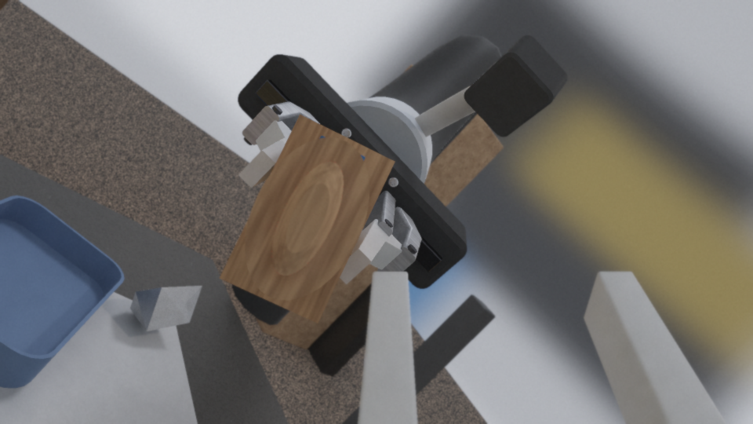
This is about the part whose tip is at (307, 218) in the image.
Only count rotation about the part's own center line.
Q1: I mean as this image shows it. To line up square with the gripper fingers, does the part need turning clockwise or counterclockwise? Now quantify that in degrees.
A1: clockwise, 20°

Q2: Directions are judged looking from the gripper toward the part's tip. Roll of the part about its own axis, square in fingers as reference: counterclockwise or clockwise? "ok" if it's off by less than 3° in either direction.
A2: clockwise

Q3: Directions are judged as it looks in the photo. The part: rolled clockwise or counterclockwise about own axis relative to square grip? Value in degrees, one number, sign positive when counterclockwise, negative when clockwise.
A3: +20

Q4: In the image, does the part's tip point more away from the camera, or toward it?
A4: toward
